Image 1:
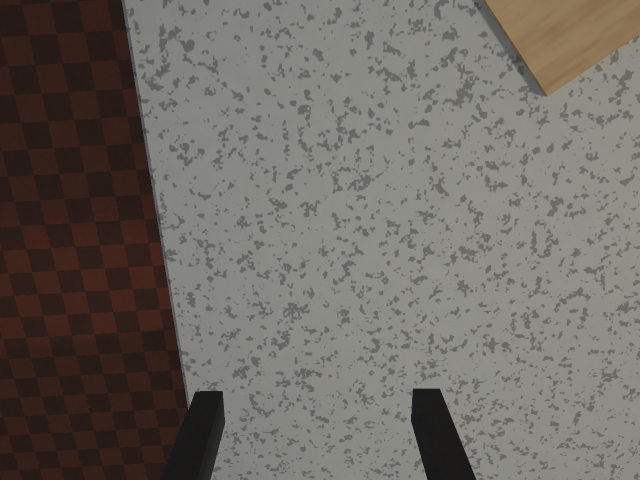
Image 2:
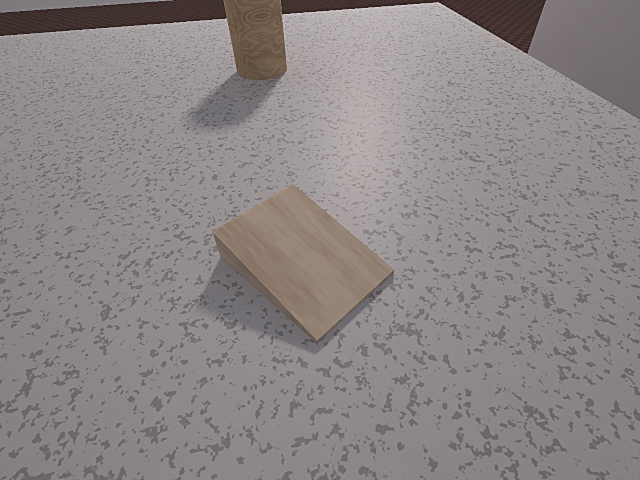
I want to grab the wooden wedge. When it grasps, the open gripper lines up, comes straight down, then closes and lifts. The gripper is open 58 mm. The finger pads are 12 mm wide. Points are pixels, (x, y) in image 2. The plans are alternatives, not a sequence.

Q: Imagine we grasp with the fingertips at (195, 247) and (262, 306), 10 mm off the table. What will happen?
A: The fingers miss it, and close on air.

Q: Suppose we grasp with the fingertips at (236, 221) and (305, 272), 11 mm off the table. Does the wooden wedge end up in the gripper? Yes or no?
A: No
